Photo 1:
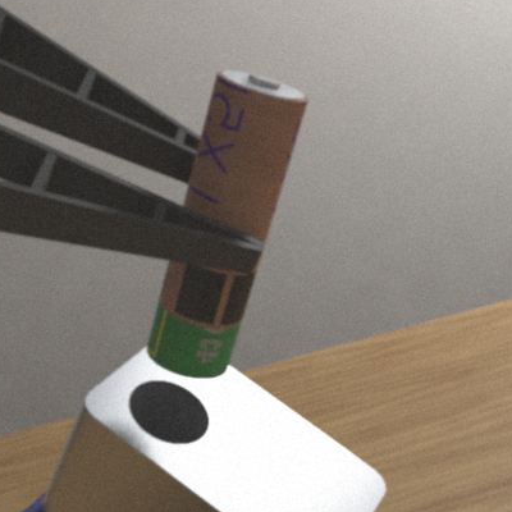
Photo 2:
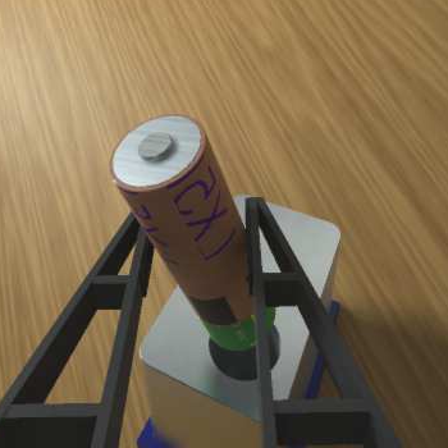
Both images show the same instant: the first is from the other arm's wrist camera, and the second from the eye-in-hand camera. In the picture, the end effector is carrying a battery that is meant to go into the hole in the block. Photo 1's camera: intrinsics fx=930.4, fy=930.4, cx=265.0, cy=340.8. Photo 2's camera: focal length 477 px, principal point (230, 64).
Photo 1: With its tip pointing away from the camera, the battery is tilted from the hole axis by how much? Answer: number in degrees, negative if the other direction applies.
-13

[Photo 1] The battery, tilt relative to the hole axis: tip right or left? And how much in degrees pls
10° right

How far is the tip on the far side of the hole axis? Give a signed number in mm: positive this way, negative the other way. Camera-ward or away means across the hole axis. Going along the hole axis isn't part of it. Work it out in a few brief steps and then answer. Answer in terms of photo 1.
Photo 1: tip at (187, 359), hole at (169, 411)
Photo 2: tip at (240, 312), hole at (244, 342)
Let g be the gap along the axis, d the offset away from photo 1's camera, and s the offset to the right in photo 1
s ≈ -2.0 mm
In photo 1 it looks 13.6 mm out along the axis: 0.73 g + 0.69 d = 13.6
In photo 2 it looks -1.4 mm across the axis (right is positive): -0.99 d + 0.13 s = -1.4
Solving: g = 17.5 mm, d = 1.2 mm
Answer: 1.2
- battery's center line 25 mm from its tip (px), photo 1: (212, 269)
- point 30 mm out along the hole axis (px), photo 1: (210, 330)
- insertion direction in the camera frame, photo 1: [-0.39, 0.70, 0.60]
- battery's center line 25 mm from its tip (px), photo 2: (216, 266)
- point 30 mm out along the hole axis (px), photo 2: (245, 279)
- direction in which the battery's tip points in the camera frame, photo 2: [0.26, 0.78, 0.57]
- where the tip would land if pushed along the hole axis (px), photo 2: (240, 348)
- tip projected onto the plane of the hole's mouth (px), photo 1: (164, 405)
